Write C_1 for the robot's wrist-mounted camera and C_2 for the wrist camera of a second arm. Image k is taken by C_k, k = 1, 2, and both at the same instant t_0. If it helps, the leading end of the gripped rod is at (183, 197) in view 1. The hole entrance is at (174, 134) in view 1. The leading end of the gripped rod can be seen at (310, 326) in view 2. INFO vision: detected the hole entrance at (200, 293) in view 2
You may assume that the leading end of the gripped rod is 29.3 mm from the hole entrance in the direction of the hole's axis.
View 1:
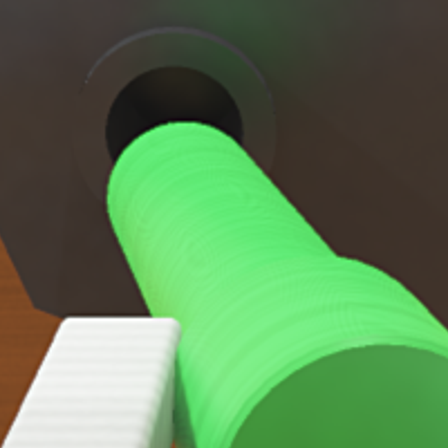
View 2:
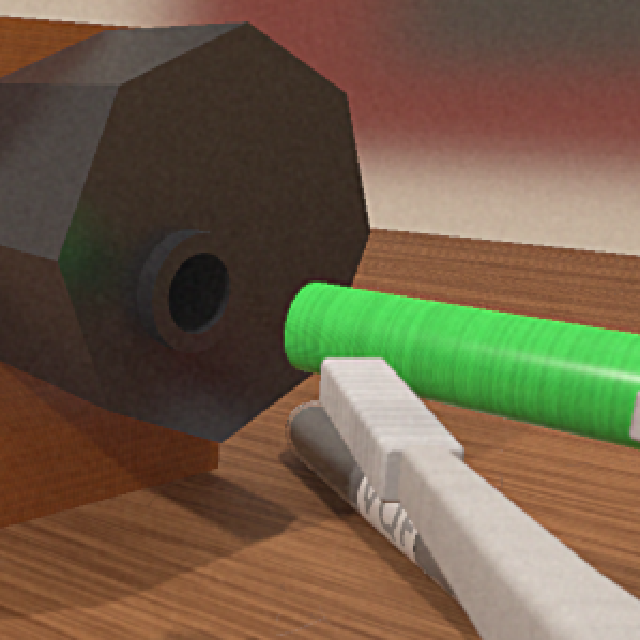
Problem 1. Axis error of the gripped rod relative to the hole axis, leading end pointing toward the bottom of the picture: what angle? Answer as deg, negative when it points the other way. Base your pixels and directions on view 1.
+1
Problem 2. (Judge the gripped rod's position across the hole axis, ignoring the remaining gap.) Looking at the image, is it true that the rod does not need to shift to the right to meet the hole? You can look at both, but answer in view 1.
Yes
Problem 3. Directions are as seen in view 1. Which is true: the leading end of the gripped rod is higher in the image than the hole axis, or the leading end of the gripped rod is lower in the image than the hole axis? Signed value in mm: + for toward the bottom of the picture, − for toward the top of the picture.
+1.2
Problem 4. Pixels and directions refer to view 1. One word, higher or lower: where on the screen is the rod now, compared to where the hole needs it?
lower
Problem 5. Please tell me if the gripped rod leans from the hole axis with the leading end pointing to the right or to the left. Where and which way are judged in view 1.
left
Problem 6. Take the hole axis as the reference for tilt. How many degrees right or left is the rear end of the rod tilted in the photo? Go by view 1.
9° right.
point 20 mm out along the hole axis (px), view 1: (169, 169)
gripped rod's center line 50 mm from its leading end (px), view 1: (264, 325)
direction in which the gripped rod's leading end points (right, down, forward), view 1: [-0.22, -0.27, 0.94]
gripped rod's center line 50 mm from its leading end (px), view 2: (589, 382)
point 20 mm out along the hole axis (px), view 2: (268, 312)
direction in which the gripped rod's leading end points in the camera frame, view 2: [-0.71, -0.19, 0.67]
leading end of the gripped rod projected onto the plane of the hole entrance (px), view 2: (206, 298)
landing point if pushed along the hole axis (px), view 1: (189, 143)
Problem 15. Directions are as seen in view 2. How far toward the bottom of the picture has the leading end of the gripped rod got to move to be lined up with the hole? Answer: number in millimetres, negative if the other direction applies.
-0.6
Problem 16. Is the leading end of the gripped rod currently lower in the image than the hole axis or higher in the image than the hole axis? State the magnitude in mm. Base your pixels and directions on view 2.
lower, 0.6 mm
